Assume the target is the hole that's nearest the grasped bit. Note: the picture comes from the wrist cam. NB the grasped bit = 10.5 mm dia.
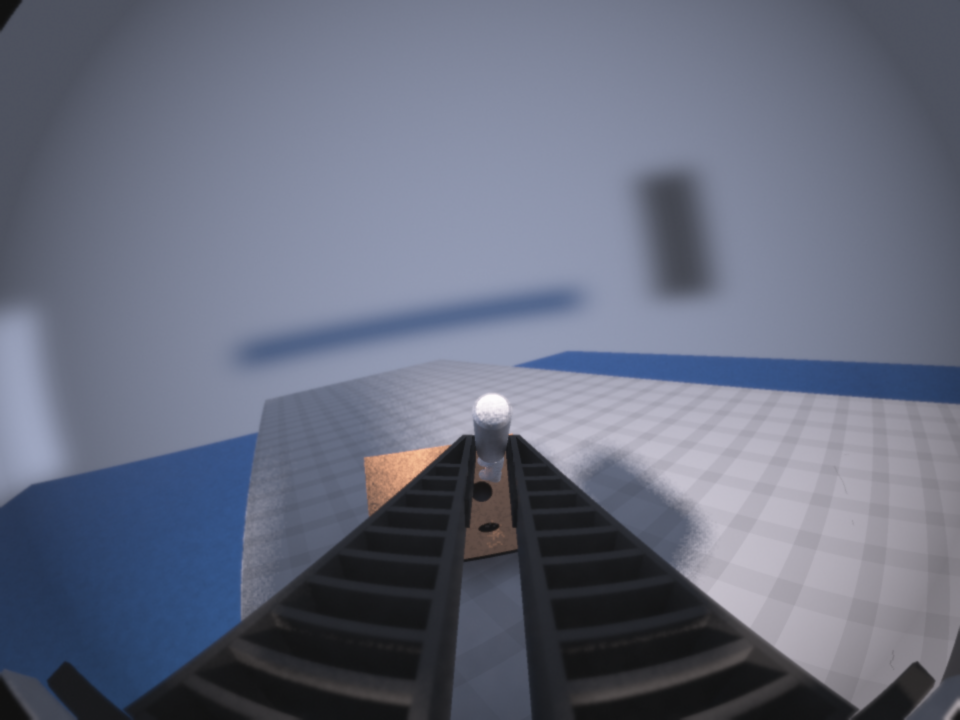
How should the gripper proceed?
Tilt the grasped bit's rear end 2.3° up in the image, pivoting on its leading end. Shift the grasped bit 4.6 mm left and 2.0 mm down in the image. Then push it straight in.
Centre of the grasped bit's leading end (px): (490, 475)
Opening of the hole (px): (481, 491)
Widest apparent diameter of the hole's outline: 22 px
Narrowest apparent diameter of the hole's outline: 21 px
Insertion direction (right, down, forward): [0.00, 0.55, 0.84]
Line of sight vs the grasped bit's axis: 11.7°
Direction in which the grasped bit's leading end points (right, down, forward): [-0.01, 0.51, 0.86]
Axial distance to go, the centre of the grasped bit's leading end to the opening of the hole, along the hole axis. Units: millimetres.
Hard to tell when looking along the axis: probably 18 to 39 mm. A look from the side would settle it.
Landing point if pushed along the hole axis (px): (490, 487)
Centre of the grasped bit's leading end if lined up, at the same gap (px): (480, 480)
